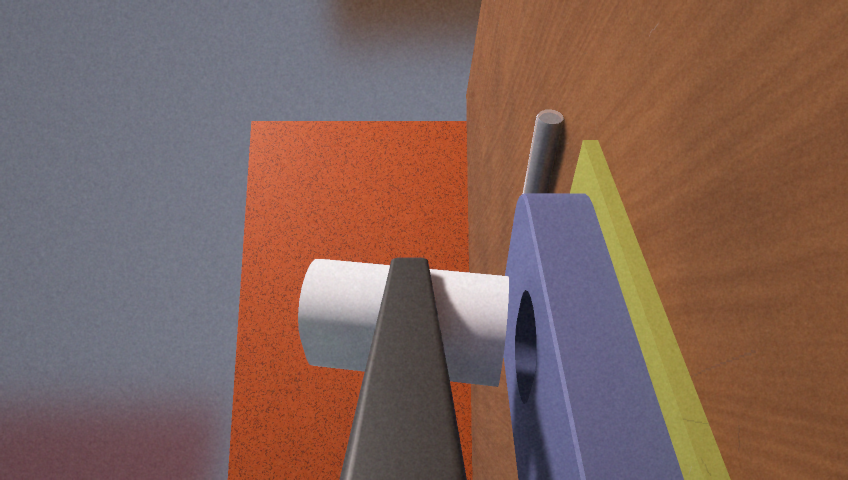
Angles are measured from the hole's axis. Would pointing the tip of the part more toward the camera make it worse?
Yes
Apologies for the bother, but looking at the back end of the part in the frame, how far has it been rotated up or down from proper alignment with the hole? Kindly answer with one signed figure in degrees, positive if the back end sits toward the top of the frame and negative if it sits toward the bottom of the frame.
+6°
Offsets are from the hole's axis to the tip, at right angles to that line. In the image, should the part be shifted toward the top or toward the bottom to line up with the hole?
Toward the bottom
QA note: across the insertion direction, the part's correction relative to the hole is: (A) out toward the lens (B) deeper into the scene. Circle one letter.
B
